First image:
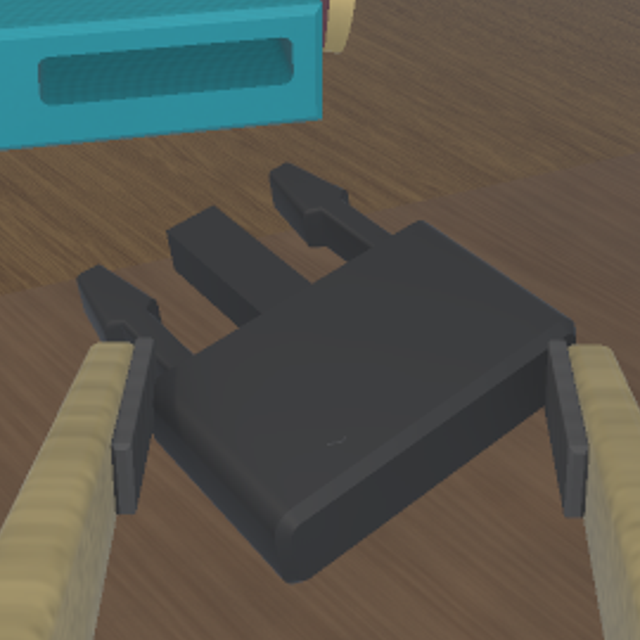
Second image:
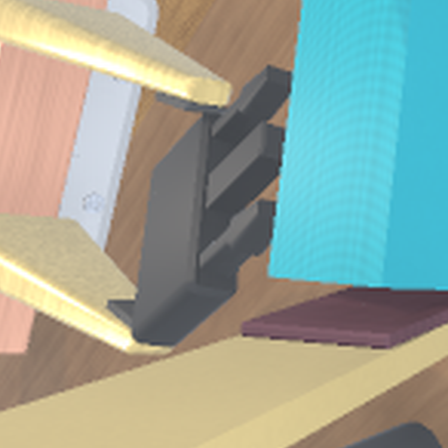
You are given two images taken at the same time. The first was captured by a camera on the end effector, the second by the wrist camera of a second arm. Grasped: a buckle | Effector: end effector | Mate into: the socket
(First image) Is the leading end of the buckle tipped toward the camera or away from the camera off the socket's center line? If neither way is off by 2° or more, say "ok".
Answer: Toward
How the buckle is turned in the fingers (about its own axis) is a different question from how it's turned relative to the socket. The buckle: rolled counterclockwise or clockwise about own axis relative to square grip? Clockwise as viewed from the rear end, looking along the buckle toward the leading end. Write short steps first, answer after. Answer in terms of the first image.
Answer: Across its leading end, its midline runs from (80, 296) to (292, 179)
Square in the fingers, that would run from (77, 280) to (294, 194)
So it's rolled about 9° counterclockwise
Answer: Counterclockwise
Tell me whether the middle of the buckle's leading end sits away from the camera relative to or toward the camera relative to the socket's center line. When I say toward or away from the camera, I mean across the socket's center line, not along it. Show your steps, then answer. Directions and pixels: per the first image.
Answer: The first image: leading end at (191, 235), socket at (167, 71)
The second image: leading end at (278, 140), socket at (334, 124)
Let g be the gap along the axis, d the offset away from the first image's camera, and s the offset to the right in the first image
s ≈ -0.6 mm
In the first image it looks 18.6 mm out along the axis: 0.44 g + 0.9 d = 18.6
In the second image it looks 8.7 mm out along the axis: 0.49 g - 0.82 d + 0.29 s = 8.7
Solving: g = 29.0 mm, d = 6.5 mm
Answer: Away
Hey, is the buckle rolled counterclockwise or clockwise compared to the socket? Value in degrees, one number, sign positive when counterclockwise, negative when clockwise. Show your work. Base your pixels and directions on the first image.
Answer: Across its leading end, its midline runs from (80, 296) to (292, 179)
Matched to the socket, that would run from (77, 280) to (294, 194)
So it's rolled about 9° counterclockwise
Answer: 9
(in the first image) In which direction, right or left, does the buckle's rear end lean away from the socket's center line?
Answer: Right
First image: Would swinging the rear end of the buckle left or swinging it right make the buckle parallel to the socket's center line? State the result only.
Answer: Left
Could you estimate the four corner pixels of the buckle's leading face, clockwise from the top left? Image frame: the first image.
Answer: (75, 276), (289, 160), (296, 198), (85, 316)
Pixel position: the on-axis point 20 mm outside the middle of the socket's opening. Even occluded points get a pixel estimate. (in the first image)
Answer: (181, 146)
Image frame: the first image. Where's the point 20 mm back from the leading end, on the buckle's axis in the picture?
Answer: (294, 322)
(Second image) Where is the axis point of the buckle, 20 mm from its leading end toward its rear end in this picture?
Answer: (221, 197)
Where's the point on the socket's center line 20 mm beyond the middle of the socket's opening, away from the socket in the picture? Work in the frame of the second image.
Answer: (265, 131)
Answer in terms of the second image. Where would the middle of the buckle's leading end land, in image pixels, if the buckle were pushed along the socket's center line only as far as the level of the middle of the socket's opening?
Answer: (375, 132)
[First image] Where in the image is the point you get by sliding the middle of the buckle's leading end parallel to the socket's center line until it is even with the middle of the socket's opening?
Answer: (171, 115)
